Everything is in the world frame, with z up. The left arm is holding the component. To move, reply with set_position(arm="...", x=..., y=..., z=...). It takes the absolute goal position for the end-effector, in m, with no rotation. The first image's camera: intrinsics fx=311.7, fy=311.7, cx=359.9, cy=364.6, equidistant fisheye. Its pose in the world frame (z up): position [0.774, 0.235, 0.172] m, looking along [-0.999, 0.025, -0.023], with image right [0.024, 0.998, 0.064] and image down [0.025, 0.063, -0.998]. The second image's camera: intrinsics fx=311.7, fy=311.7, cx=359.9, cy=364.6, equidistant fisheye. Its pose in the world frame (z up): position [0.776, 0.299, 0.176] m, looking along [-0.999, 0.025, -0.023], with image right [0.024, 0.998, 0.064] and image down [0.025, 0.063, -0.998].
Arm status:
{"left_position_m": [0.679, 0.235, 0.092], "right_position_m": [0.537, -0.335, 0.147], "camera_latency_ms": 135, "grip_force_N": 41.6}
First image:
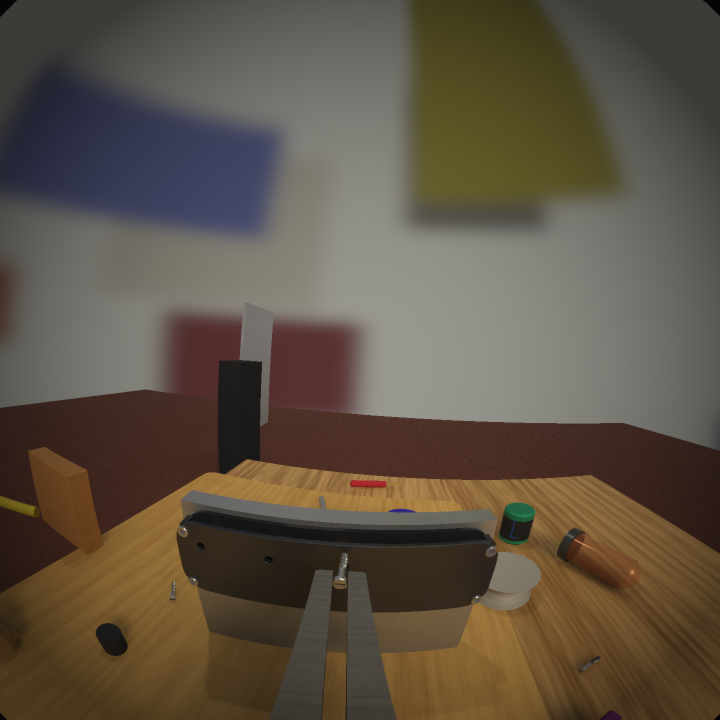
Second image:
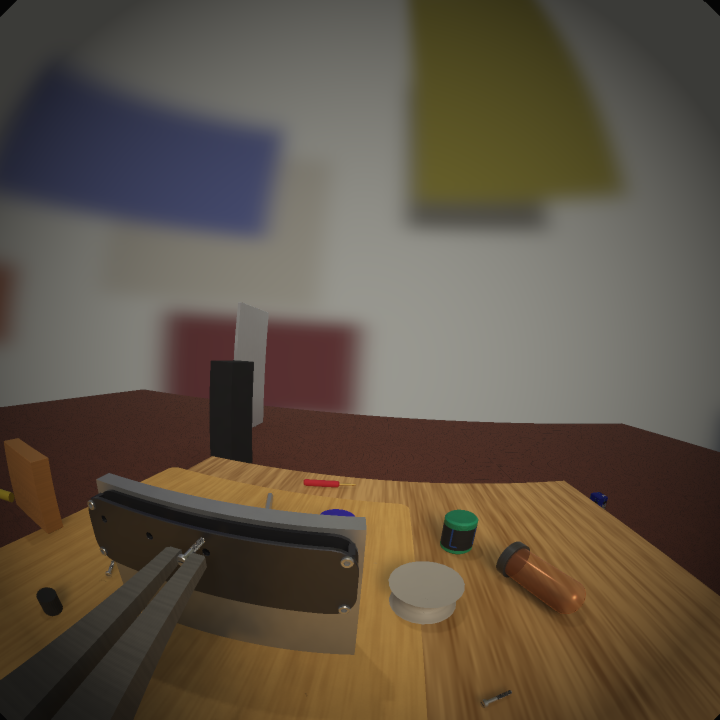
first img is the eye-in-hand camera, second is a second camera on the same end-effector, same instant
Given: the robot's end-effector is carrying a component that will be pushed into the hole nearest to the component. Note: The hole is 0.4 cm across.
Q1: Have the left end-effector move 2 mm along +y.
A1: set_position(arm="left", x=0.679, y=0.237, z=0.092)
